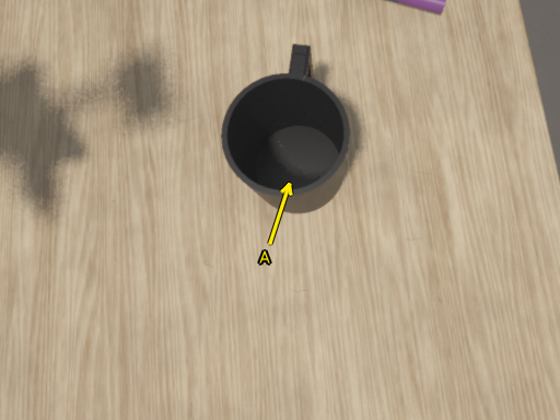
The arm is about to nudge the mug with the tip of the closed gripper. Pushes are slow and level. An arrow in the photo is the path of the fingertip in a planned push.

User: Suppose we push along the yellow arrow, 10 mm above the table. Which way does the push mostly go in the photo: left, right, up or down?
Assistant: up

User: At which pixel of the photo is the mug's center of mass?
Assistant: [295, 147]

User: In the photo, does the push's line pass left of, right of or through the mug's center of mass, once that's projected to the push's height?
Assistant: Through it

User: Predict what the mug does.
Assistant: It slides along with almost no turn.
